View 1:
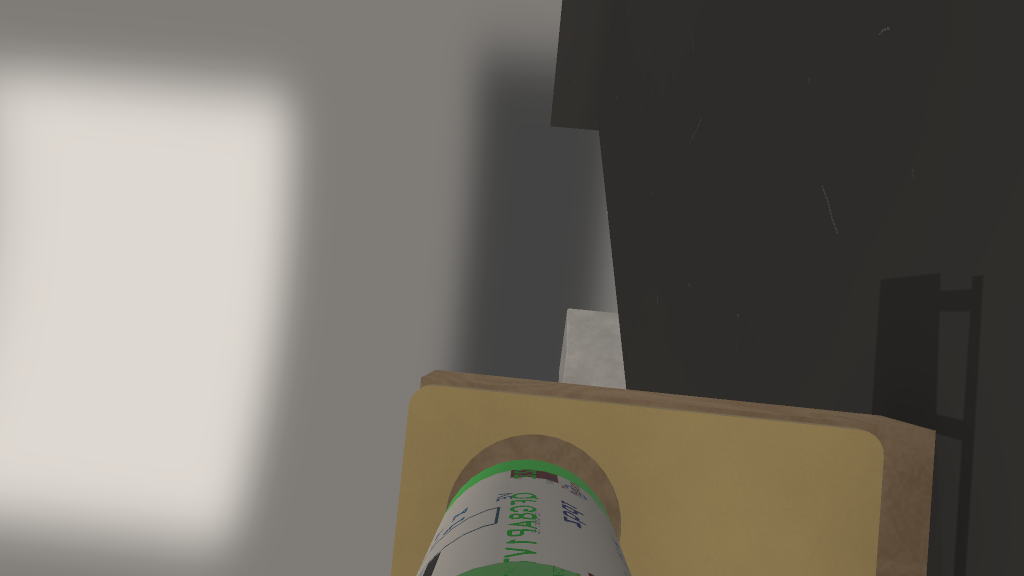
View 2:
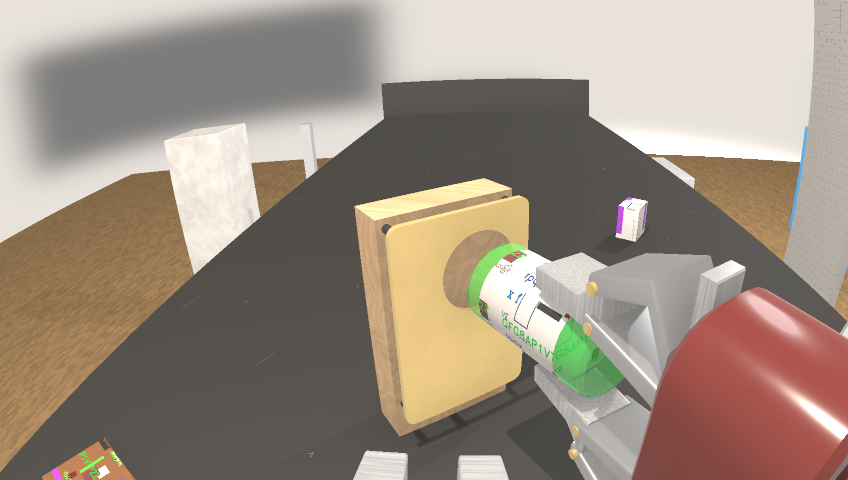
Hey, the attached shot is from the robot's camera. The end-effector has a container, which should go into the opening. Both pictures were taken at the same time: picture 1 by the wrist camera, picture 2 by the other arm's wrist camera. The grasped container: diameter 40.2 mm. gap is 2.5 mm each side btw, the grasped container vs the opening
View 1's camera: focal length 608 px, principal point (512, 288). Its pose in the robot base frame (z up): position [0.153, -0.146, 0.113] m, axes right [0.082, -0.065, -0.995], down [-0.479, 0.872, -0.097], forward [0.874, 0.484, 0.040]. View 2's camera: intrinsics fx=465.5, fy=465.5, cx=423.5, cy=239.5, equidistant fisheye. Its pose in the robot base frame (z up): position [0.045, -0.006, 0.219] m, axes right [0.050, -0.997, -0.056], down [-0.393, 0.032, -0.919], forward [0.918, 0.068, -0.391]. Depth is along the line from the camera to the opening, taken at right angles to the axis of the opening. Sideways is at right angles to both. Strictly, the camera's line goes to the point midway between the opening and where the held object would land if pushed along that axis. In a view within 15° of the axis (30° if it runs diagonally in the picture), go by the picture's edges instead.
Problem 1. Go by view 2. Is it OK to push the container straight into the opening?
Yes. It's lined up and straight, so guide it straight in.
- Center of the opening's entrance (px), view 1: (532, 523)
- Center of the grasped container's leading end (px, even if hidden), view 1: (526, 546)
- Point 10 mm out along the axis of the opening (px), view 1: (532, 537)
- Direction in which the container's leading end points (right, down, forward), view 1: [0.04, 0.05, 1.00]
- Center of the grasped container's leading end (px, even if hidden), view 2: (499, 280)
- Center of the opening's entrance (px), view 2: (480, 271)
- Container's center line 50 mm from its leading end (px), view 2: (570, 326)
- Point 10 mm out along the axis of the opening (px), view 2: (491, 278)
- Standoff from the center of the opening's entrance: 16 mm
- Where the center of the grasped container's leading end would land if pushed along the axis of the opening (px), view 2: (480, 268)
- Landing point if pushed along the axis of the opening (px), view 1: (527, 522)
